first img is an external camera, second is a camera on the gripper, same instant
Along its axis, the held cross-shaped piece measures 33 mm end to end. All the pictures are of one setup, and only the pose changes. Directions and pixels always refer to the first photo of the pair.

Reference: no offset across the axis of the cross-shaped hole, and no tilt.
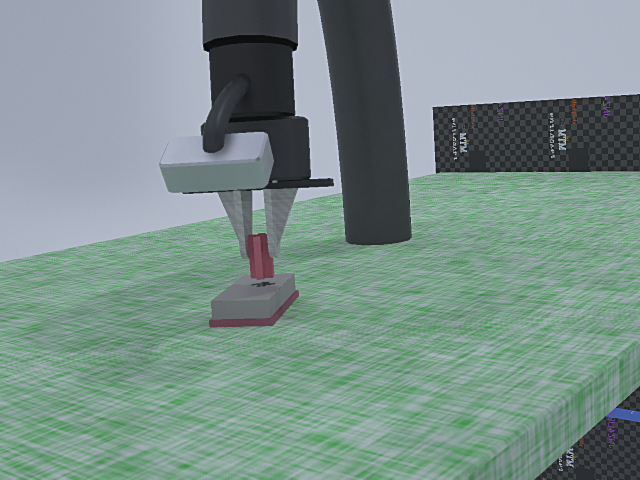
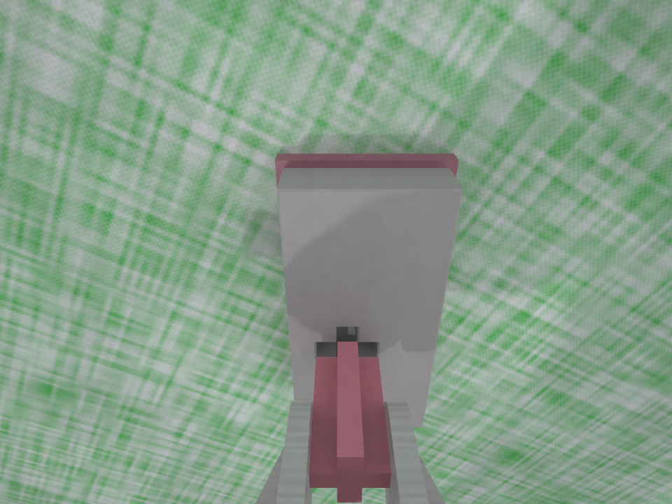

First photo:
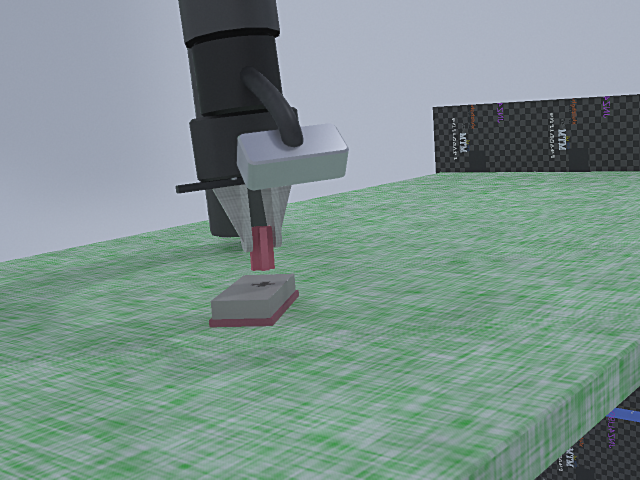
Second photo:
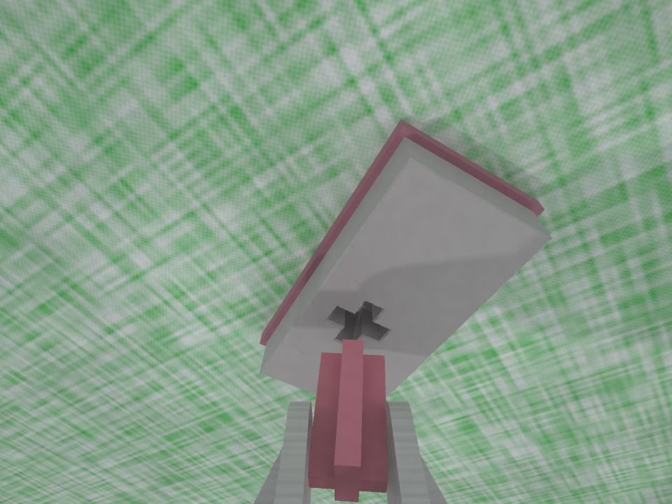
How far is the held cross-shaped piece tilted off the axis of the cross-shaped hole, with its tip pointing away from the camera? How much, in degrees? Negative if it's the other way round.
-3.4

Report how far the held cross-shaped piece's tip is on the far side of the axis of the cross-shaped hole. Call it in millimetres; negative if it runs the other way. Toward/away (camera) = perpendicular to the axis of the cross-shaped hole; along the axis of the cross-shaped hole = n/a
3

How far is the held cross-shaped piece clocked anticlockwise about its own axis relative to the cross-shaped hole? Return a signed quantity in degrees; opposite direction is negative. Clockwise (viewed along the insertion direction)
29.1

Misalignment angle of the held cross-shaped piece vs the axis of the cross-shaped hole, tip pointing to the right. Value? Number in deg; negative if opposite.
-0.6
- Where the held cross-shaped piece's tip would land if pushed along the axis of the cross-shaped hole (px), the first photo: x=264, y=283

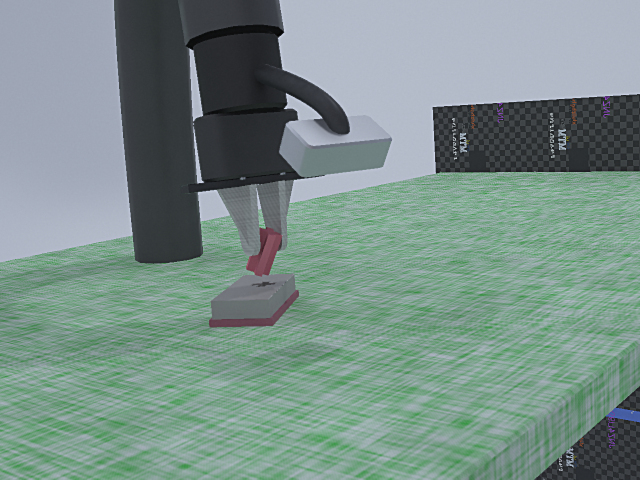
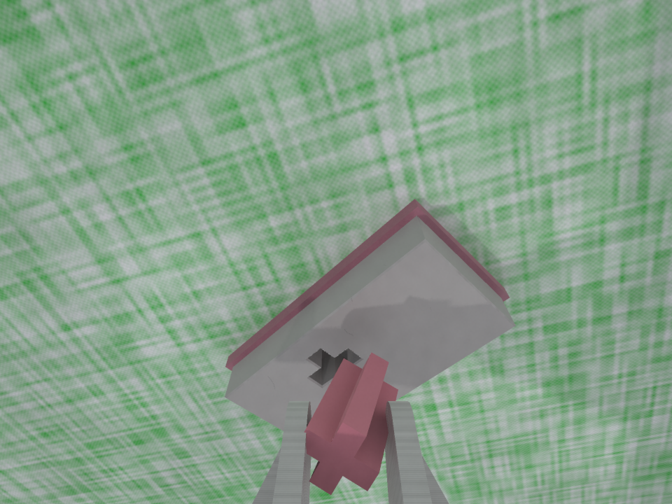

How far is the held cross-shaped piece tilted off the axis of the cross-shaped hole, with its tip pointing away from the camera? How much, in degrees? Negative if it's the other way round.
9.9

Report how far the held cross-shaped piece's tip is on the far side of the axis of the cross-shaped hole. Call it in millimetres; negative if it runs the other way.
-12

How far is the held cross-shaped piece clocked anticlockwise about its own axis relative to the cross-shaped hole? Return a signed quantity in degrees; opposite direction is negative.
21.7

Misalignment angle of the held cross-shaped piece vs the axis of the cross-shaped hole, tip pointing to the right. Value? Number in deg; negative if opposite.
-22.4
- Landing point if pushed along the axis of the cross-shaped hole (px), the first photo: x=258, y=287

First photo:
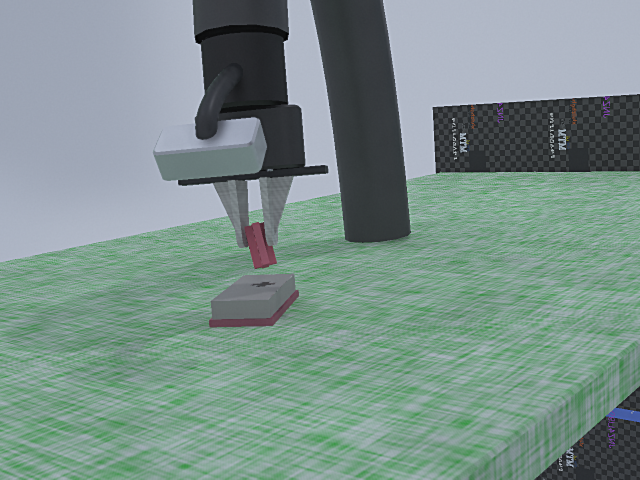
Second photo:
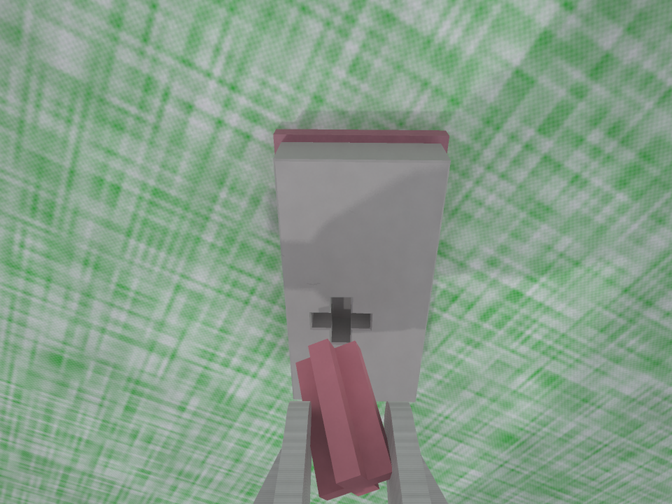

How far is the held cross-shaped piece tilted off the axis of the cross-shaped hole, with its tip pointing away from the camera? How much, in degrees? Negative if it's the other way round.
-19.2

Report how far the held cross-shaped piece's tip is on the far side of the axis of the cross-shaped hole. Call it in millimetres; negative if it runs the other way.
-1

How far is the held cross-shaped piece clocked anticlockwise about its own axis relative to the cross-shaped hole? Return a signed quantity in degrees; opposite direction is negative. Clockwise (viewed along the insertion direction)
19.6

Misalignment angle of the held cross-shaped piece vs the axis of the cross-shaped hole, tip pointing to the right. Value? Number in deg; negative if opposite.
10.1
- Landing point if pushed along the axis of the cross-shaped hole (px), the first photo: x=267, y=283
